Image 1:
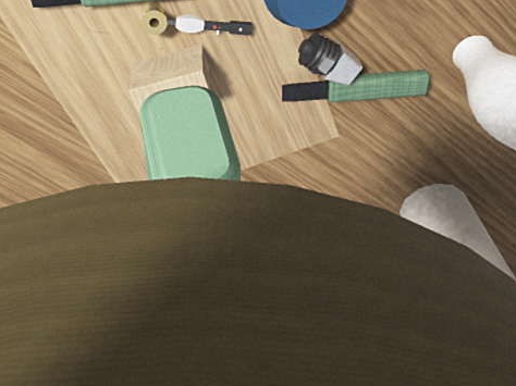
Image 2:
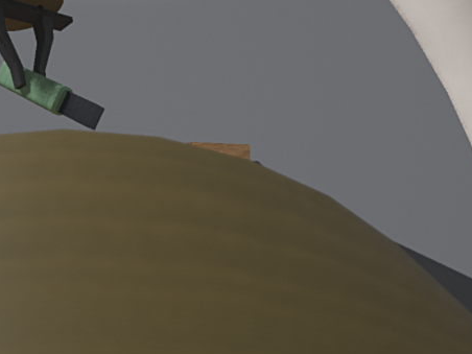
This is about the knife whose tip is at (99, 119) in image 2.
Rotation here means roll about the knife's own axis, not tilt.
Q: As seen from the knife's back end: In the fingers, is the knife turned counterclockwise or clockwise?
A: counterclockwise
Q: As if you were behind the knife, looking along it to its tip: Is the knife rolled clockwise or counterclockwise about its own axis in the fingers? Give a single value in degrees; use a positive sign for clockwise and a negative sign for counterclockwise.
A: -12
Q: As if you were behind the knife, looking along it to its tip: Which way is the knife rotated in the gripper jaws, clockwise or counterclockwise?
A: counterclockwise
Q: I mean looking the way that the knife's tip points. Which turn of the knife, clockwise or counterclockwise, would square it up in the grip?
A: clockwise
